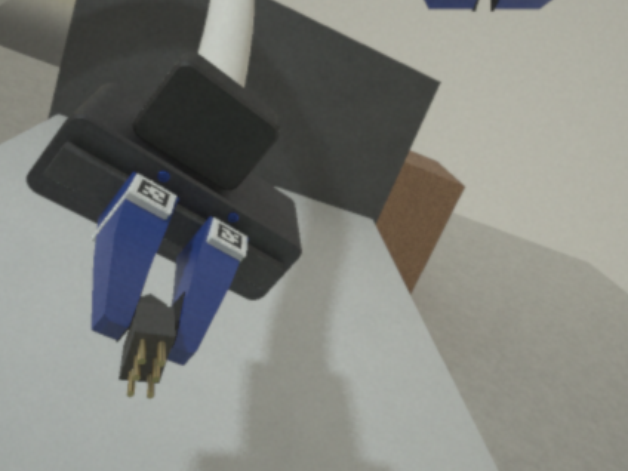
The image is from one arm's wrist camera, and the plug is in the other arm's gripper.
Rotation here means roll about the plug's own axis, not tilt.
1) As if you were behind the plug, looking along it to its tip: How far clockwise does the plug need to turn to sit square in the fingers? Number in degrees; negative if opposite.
-16
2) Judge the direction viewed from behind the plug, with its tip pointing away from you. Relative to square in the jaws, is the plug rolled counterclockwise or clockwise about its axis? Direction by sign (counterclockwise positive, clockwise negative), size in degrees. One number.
-16
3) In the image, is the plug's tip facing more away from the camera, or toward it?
toward
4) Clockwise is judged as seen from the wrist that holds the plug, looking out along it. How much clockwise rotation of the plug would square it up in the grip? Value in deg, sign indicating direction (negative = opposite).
-16
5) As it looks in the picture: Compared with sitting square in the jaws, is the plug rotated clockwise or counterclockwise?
counterclockwise
